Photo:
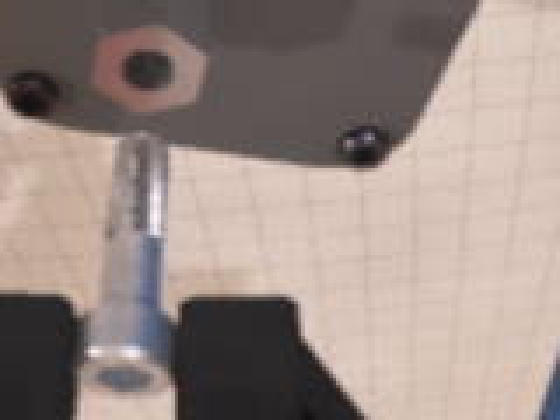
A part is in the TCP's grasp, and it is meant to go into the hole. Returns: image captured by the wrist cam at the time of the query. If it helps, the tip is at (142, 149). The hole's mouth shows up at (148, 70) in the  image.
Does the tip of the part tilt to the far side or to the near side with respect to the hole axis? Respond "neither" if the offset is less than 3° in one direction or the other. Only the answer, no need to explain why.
neither
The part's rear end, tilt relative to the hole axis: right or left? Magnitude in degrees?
0°
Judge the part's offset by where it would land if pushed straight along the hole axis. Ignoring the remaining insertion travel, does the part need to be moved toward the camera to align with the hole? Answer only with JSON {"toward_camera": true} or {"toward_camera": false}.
{"toward_camera": true}
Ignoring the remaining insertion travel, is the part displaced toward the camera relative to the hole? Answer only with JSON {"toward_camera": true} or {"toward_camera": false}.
{"toward_camera": false}
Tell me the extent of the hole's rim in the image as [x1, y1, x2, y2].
[121, 50, 175, 90]
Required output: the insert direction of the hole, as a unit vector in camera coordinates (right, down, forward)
[0.00, -0.68, 0.73]
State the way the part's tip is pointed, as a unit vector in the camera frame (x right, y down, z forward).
[0.00, -0.68, 0.73]
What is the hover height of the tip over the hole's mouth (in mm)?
9.4 mm
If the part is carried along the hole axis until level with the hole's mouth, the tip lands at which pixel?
(149, 77)
